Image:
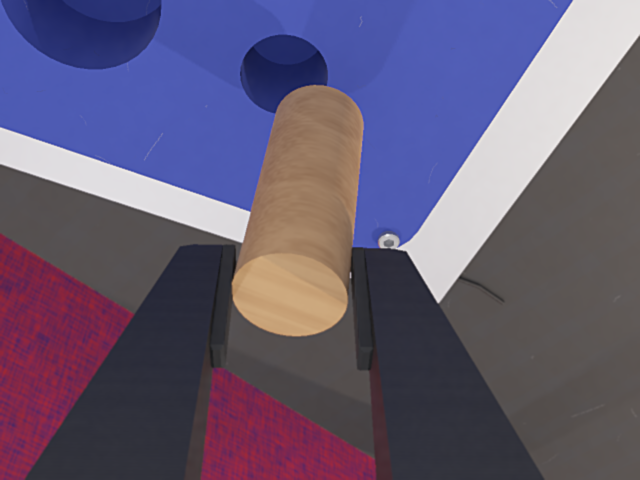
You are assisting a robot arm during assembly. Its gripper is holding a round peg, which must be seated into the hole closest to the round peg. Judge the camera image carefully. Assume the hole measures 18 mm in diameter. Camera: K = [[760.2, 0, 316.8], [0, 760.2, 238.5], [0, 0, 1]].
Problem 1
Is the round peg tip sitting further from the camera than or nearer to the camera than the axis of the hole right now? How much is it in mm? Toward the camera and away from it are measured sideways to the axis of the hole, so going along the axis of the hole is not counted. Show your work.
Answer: Tip at (318,124), hole at (284,76)
Gap along the axis ≈ 11.1 mm
Pushed straight in, it lands at (318,97)
Its miss has a component of 20.5 px further from the camera
Scale that way ≈ 4.38 px/mm
Offset = 20.5 / 4.38 = 4.7 mm
Answer: 4.7 mm further
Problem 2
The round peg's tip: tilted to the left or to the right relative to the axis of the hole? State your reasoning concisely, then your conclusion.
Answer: Tip at (318,124)
30 mm back along its center line: (302,222)
If it were straight, that would be at (321,217)
The difference has a component of 18.9 px to the left
At about 6.0 px/mm, that's 18.9 / 6.0 = 3.2 mm
Its tail end leans asin(3.2 / 30) = 6° that way, so its tip points to the right
Answer: right
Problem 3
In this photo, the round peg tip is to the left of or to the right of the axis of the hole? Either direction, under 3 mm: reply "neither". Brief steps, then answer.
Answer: Tip at (318,124), hole at (284,76)
Gap along the axis ≈ 11.1 mm
Pushed straight in, it lands at (318,97)
Its miss has a component of 34.4 px to the right
Scale that way ≈ 4.86 px/mm
Offset = 34.4 / 4.86 = 7.1 mm
Answer: right
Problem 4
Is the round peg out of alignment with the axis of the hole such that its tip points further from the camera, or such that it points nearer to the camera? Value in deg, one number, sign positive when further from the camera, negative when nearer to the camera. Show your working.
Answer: Tip at (318,124)
30 mm back along its center line: (302,222)
If it were straight, that would be at (321,217)
The difference has a component of 5.3 px further from the camera
At about 4.75 px/mm, that's 5.3 / 4.75 = 1.1 mm
Its tail end leans asin(1.1 / 30) = 2° that way, so its tip points nearer to the camera
Answer: -2
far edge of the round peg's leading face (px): (318,161)
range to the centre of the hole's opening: 15.9 cm
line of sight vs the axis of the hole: 27 degrees
